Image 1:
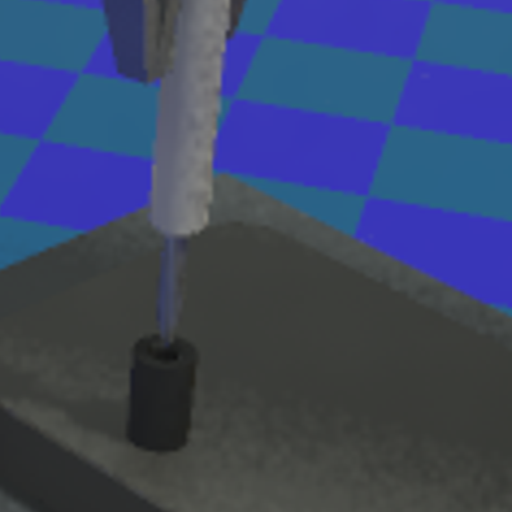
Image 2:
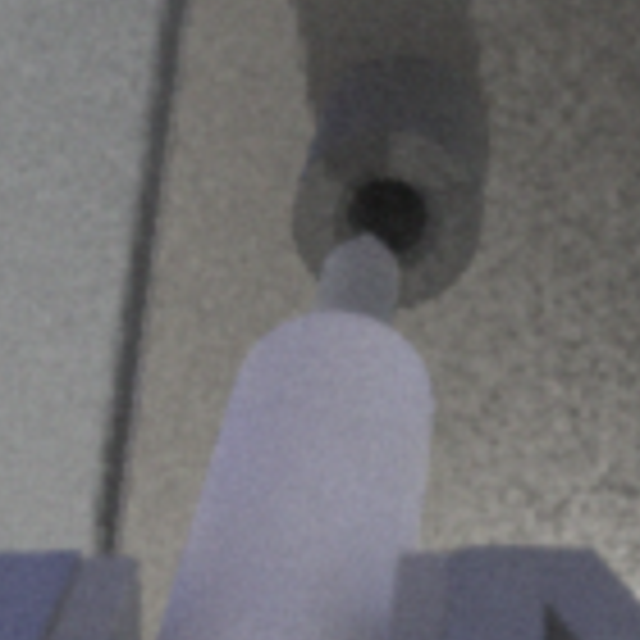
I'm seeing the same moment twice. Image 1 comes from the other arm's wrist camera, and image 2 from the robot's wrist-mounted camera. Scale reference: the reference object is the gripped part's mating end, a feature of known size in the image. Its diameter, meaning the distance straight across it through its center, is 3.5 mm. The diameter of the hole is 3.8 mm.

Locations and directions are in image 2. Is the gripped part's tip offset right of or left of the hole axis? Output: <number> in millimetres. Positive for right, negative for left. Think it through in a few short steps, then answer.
Leading end at [368, 239], hole at [387, 220]
Gap along the axis ≈ 1.1 mm
Pushed straight in, it lands at [370, 231]
Its miss has a component of 14.7 px left
Scale that way ≈ 21.53 px/mm
Offset = 14.7 / 21.53 = 0.7 mm
So: -0.7

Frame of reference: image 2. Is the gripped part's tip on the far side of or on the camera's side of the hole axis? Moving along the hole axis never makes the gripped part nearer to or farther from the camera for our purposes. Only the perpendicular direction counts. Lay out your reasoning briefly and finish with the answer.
Image 2: leading end at [368, 239], hole at [387, 220]
Image 1: leading end at [165, 348], hole at [165, 351]
Let g be the gap along the axis, d the offset away from image 2's camera, and s the offset to the right in image 2
s ≈ -0.7 mm
In image 2 it looks 1.0 mm out along the axis: 0.32 g + 0.95 d + 0.01 s = 1.0
In image 1 it looks 0.4 mm out along the axis: 0.85 g - 0.36 d + 0.38 s = 0.4
Solving: g = 1.1 mm, d = 0.7 mm
So: Far side

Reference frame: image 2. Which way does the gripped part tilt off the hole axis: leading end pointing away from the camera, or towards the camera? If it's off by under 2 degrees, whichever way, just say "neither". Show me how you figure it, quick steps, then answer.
Leading end at [368, 239]
30 mm back along its center line: [311, 510]
If it were straight, that would be at [311, 510]
The difference has a component of 0.0 px towards the camera
At about 26.11 px/mm, that's 0.0 / 26.11 = 0.0 mm
Its back end leans asin(0.0 / 30) = 0° that way
So: neither
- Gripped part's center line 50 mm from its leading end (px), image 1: [197, 13]
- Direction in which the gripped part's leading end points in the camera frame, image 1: [-0.05, 0.86, 0.50]
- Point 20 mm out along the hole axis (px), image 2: [356, 380]
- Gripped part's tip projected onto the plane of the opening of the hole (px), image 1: [165, 355]

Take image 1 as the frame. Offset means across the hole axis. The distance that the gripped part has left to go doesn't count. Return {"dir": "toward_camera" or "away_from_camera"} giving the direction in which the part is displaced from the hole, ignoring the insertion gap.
{"dir": "toward_camera"}
